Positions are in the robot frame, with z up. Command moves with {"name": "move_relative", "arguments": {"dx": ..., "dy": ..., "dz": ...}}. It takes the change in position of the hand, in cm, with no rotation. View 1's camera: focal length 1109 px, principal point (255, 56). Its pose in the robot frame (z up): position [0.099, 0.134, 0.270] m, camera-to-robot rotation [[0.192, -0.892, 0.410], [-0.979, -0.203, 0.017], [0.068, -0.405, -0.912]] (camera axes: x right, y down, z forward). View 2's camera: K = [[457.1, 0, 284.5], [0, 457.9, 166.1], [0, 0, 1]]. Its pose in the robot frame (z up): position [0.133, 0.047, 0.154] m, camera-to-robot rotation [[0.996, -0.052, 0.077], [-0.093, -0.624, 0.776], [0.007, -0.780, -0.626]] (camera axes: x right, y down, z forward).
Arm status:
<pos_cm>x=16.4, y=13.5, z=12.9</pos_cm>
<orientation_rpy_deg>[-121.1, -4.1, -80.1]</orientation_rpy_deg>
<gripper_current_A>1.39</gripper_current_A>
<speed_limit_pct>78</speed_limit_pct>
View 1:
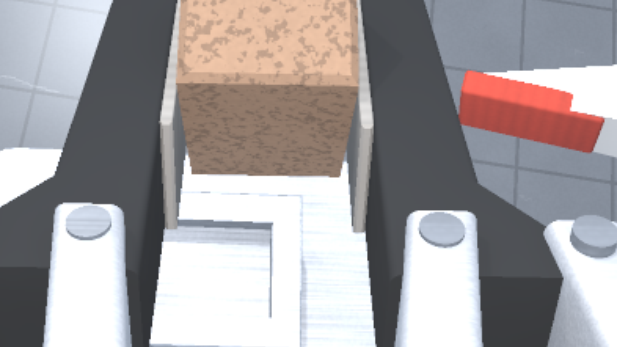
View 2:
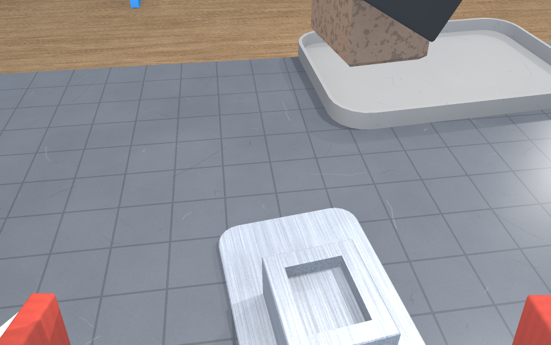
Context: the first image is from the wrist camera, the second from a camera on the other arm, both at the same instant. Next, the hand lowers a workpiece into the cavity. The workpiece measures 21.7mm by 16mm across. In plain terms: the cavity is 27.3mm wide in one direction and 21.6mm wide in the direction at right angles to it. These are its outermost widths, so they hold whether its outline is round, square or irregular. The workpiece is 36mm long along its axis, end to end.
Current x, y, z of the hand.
x=16.4, y=13.5, z=12.9
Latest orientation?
[-121.1, -4.1, -80.1]
